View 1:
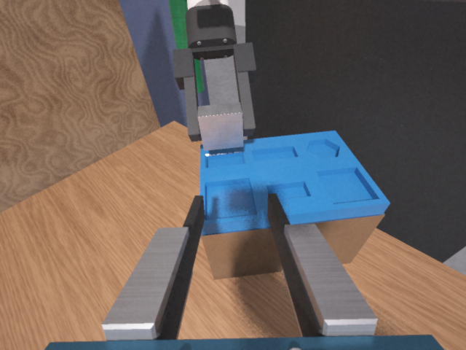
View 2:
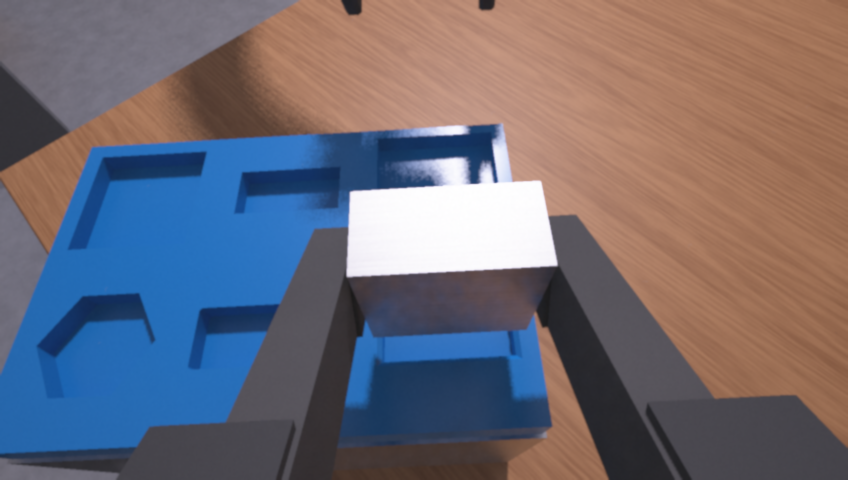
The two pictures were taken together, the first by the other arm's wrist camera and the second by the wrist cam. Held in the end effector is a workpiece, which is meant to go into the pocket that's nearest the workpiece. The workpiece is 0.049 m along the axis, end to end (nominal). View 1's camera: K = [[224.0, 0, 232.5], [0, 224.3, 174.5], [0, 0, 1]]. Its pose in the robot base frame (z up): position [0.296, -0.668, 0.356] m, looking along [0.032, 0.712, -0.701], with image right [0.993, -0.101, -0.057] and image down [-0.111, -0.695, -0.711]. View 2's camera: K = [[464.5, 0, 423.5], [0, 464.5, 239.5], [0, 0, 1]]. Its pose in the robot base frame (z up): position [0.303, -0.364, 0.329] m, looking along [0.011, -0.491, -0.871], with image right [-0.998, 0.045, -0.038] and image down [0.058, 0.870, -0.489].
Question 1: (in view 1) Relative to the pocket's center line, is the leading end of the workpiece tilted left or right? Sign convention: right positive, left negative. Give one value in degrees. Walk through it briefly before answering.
Leading end at (223, 142)
30 mm back along its center line: (221, 123)
If it were straight, that would be at (221, 123)
The difference has a component of 0.0 px right
At about 0.81 px/mm, that's 0.0 / 0.81 = 0.0 mm
Its tail end leans asin(0.0 / 30) = 0° that way
So: 0
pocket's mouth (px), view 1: (224, 158)
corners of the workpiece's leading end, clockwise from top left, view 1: (203, 139), (241, 135), (243, 146), (203, 150)
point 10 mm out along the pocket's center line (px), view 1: (224, 153)
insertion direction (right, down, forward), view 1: [0.06, 0.71, 0.70]
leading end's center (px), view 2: (447, 298)
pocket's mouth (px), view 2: (447, 324)
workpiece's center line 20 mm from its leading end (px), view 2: (447, 274)
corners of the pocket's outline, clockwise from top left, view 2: (382, 297), (508, 291), (516, 353), (381, 360)
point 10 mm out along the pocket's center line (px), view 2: (447, 316)
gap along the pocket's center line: 27.8 mm
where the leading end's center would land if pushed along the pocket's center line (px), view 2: (447, 325)
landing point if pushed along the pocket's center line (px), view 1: (224, 158)
